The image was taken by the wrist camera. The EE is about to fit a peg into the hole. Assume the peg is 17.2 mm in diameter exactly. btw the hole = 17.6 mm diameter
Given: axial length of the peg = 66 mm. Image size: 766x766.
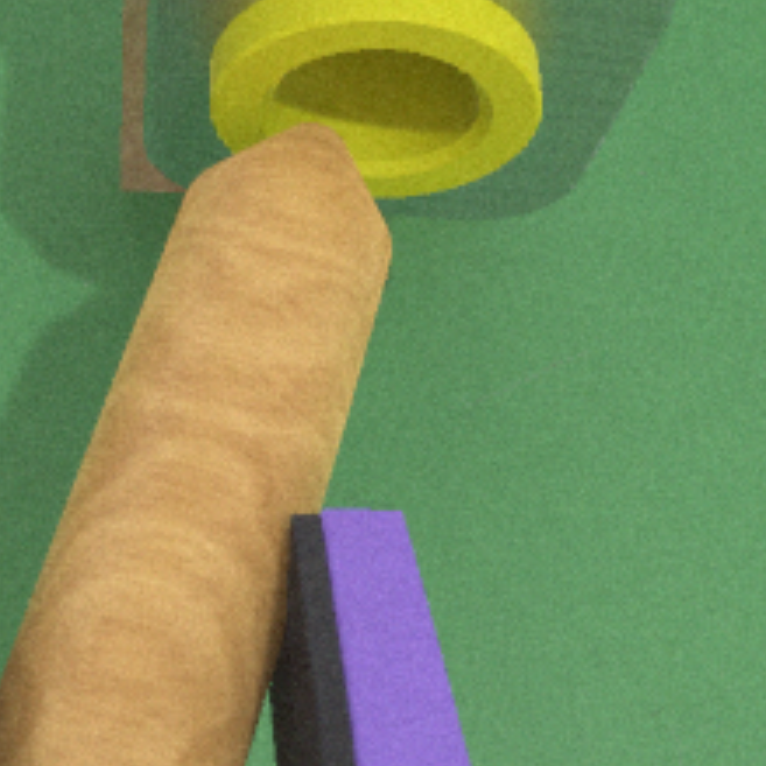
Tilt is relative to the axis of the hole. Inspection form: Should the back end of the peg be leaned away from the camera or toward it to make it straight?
The back end should be leaned 12.4° away from the camera.

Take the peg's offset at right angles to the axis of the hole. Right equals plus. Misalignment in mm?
-5 mm

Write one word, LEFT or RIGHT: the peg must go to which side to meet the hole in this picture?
RIGHT

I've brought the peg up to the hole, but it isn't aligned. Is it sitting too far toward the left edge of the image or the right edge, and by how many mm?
The left edge, 5 mm

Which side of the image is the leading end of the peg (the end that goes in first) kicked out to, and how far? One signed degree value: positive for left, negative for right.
-13.2°

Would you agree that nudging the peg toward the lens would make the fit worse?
No

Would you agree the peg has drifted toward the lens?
No
